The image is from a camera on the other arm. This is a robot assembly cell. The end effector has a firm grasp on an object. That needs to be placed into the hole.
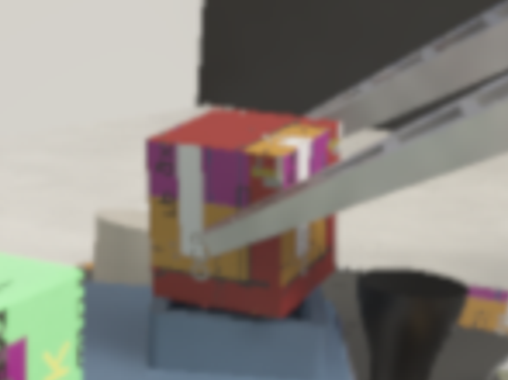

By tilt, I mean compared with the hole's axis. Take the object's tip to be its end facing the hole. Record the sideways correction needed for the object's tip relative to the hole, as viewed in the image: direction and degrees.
Left, 5°
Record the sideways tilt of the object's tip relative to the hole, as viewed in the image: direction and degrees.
Right, 5°
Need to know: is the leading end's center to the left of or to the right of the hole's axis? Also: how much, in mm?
1.5 mm right
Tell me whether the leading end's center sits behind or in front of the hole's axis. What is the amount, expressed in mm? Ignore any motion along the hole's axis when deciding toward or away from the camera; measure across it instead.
Hard to tell from this view: somewhere between 12.0 mm in front and 2.0 mm behind. A closer look or another angle would help.
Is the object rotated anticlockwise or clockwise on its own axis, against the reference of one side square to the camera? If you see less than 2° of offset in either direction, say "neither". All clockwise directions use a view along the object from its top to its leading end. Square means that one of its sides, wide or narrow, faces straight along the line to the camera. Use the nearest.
clockwise
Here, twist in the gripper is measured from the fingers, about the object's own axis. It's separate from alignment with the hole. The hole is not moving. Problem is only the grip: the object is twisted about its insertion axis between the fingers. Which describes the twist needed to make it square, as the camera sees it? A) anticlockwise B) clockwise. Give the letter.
A
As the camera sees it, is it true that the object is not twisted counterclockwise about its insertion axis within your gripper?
Yes
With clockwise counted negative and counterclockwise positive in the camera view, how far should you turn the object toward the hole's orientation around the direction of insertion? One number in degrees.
+25°
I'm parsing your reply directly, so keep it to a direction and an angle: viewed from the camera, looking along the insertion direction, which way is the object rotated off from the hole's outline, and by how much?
clockwise 25°
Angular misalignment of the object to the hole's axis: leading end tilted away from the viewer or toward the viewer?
away
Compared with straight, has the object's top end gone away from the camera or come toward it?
Toward
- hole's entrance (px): [240, 295]
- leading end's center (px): [246, 284]
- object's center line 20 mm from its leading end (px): [245, 210]
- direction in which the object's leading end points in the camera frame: [0.00, 0.88, 0.48]
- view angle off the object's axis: 69°
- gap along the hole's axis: 4.4 mm
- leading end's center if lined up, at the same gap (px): [241, 279]
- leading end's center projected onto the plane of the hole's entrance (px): [245, 299]
